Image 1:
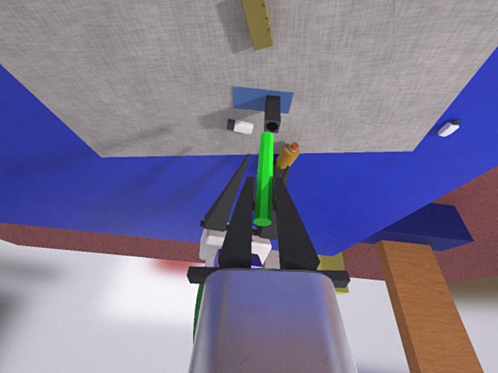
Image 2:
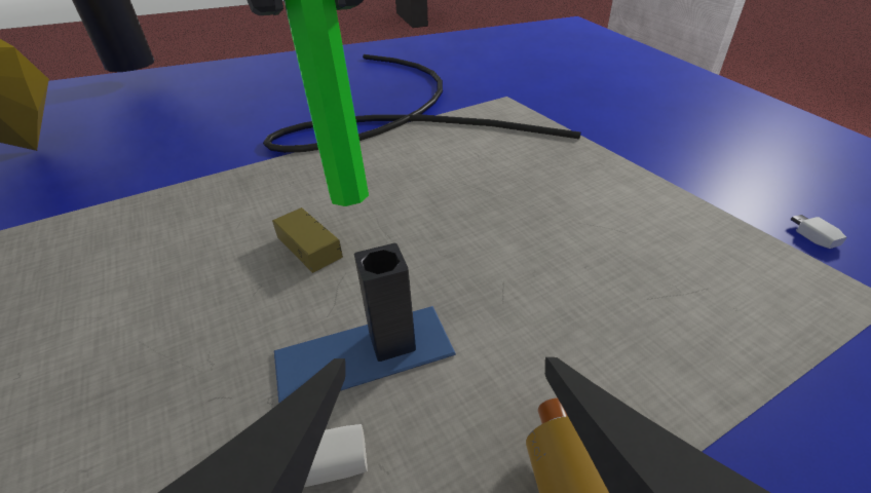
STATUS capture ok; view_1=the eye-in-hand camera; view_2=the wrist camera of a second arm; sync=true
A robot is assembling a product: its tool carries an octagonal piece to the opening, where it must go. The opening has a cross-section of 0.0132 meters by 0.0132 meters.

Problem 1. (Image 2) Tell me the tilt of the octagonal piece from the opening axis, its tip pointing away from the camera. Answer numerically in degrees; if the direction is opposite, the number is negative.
-3
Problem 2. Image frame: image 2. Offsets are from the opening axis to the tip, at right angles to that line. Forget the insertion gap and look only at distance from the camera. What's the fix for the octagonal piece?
Move it toward the camera.
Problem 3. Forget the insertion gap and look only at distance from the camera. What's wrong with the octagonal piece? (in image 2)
Too far from the camera.
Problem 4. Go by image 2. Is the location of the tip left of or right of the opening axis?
left
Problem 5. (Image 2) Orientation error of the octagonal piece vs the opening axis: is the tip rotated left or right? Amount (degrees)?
right, 1°
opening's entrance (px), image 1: (271, 126)
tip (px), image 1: (266, 136)
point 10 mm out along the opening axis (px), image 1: (271, 132)
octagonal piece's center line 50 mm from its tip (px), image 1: (264, 173)
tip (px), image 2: (349, 196)
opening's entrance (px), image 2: (380, 261)
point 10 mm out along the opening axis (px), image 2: (377, 240)
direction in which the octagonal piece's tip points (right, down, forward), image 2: [0.07, 0.80, 0.59]
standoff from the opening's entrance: 25.8 mm
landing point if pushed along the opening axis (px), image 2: (359, 252)
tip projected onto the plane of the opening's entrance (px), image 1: (267, 120)
